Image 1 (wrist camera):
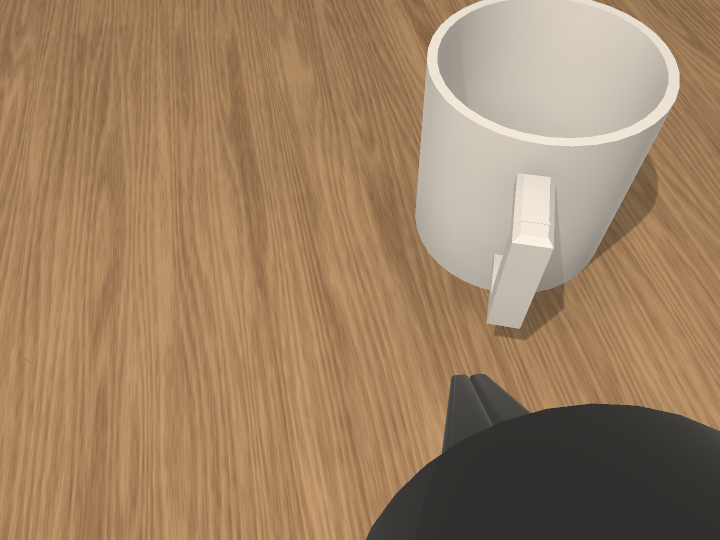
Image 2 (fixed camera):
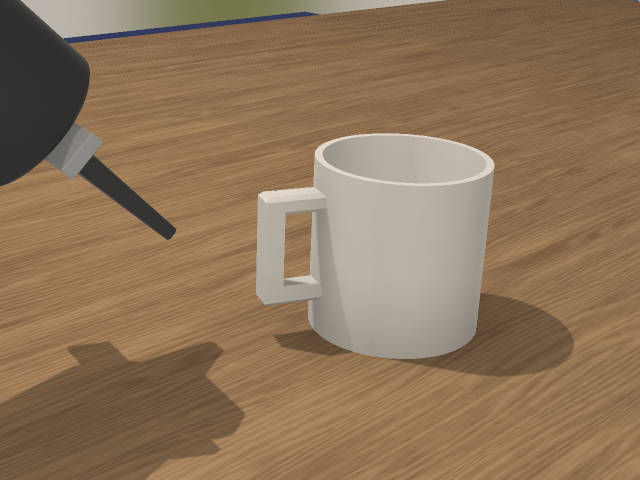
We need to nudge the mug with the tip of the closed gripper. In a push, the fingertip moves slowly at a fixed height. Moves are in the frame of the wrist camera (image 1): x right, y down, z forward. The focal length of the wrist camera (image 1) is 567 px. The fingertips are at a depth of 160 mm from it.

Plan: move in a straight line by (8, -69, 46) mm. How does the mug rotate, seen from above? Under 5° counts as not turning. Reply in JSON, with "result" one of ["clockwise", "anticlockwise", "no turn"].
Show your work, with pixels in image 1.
The push goes from (468, 383) to (465, 169).
In image 1, it goes mostly up.
The center of mass is at (520, 173). Projected to the push's height, it's at (529, 139).
The push's line passes left of the center of mass.
Pushing up, left of the center of mass, turns it clockwise.
Answer: {"result": "clockwise"}

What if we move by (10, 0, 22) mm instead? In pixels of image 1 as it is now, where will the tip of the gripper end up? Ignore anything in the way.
(487, 370)

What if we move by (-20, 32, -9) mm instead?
(399, 510)

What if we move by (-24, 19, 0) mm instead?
(384, 452)

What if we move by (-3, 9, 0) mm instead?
(459, 416)
